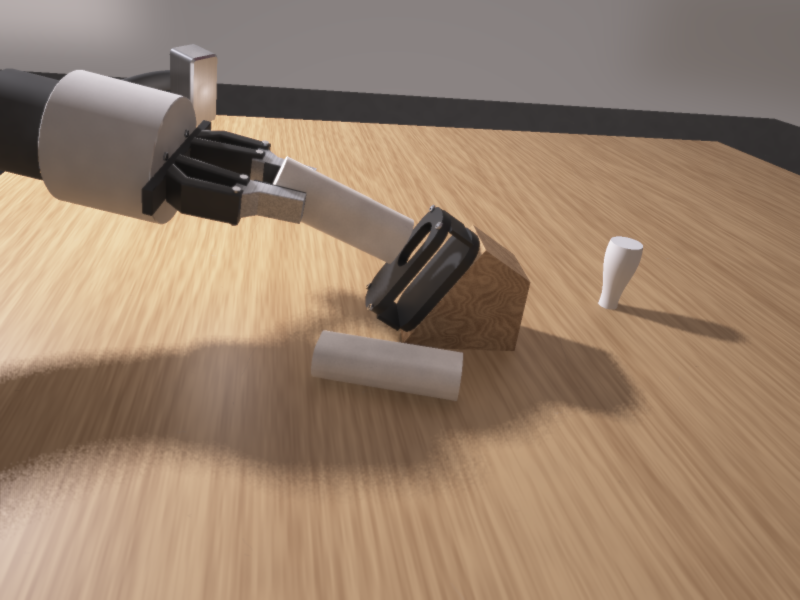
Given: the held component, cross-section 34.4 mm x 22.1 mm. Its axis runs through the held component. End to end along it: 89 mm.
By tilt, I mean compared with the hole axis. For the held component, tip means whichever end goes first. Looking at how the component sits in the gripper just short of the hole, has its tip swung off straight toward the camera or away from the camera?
Its tip has swung 2° toward the camera.
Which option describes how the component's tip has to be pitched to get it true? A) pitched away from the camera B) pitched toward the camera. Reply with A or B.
A
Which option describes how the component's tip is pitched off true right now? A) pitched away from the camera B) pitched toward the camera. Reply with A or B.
B
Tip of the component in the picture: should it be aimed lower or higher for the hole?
lower
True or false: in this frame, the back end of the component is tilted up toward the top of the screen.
False
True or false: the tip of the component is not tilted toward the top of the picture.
False
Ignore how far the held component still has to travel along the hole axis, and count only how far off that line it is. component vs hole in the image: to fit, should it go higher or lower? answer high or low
high
